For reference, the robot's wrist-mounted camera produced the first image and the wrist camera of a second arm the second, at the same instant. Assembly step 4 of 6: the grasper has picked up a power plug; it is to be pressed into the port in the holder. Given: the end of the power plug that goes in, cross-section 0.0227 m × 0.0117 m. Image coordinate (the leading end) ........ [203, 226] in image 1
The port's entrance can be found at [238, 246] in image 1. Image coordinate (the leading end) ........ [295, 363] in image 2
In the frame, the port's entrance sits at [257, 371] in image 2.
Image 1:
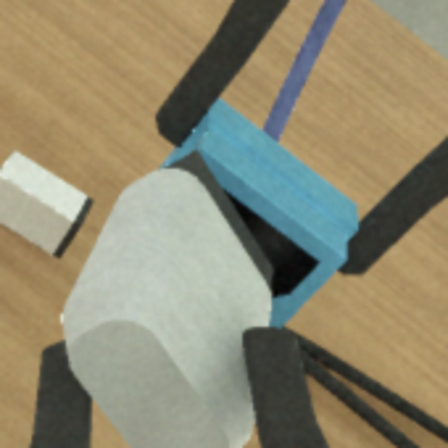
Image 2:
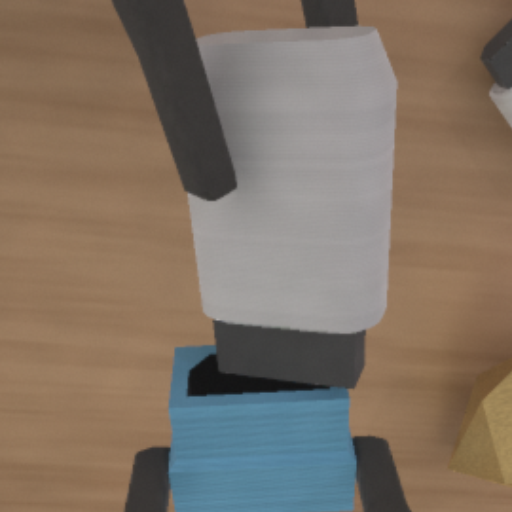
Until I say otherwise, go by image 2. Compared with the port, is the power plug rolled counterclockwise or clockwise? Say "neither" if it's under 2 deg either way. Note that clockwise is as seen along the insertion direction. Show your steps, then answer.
Across its leading end, its midline runs from [232, 355] to [363, 371]
Matched to the port, that would run from [227, 368] to [363, 357]
So it's rolled about 21° clockwise
Final answer: Clockwise

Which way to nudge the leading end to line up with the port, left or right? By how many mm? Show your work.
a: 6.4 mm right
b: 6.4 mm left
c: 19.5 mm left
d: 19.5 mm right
Leading end at [295, 363], port at [257, 371]
Gap along the axis ≈ 0.9 mm
Pushed straight in, it lands at [295, 367]
Its miss has a component of 38.3 px right
Scale that way ≈ 6.01 px/mm
Offset = 38.3 / 6.01 = 6.4 mm
Final answer: b

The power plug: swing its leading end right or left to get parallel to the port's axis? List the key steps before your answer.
Leading end at [295, 363]
30 mm back along its center line: [287, 176]
If it were straight, that would be at [294, 180]
The difference has a component of 6.4 px left
At about 7.26 px/mm, that's 6.4 / 7.26 = 0.9 mm
Its rear end leans asin(0.9 / 30) = 2° that way, so its leading end points right
Final answer: Left

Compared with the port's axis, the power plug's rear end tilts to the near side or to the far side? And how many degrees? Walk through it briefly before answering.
If it were straight, the power plug would be seen about 56° from end-on
It's seen about 60° from end-on
Its rear end leans 60 - 56 = 4° to the far side, so its leading end points to the near side
Final answer: Far side, 4 deg

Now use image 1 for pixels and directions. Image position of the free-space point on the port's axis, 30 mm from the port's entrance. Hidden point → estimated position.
[220, 335]

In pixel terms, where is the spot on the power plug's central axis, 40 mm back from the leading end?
[159, 370]

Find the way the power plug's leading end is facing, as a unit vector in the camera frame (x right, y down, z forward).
[0.21, -0.55, 0.81]

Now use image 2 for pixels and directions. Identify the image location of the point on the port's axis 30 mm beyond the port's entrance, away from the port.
[247, 191]

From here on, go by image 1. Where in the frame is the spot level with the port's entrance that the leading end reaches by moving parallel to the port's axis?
[204, 224]
